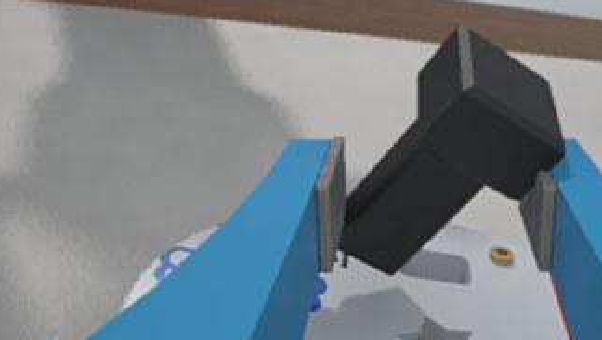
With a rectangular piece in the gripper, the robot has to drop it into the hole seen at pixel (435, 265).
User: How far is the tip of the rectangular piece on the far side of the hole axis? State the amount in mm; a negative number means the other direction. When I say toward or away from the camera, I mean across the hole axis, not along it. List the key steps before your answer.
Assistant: Tip at (364, 242), hole at (435, 265)
Gap along the axis ≈ 7.0 mm
Pushed straight in, it lands at (357, 277)
Its miss has a component of 29.8 px toward the camera
Scale that way ≈ 3.17 px/mm
Offset = 29.8 / 3.17 = 9.4 mm
Answer: -9.4

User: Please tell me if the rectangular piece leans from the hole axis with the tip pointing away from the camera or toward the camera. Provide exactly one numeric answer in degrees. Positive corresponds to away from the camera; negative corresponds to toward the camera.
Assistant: +9

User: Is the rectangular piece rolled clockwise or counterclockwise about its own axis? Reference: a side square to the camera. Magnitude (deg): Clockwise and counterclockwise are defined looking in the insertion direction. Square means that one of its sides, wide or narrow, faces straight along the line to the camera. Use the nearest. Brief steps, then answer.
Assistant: Across its tip, its midline runs from (331, 225) to (396, 258)
Square to the camera, that would run from (336, 216) to (392, 269)
So it's rolled about 26° counterclockwise
Answer: Counterclockwise, 26 deg

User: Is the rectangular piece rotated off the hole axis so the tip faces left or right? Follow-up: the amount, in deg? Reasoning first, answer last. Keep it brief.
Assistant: Tip at (364, 242)
30 mm back along its center line: (482, 118)
If it were straight, that would be at (400, 67)
The difference has a component of 90.6 px right
At about 7.03 px/mm, that's 90.6 / 7.03 = 12.9 mm
Its back end leans asin(12.9 / 30) = 25° that way, so its tip points left
Answer: Left, 25 deg

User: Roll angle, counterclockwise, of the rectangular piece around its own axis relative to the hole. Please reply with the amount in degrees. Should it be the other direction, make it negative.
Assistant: +4

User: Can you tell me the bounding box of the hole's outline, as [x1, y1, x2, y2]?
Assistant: [398, 245, 472, 285]

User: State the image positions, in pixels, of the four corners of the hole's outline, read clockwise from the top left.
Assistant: (399, 245), (468, 256), (472, 285), (398, 274)
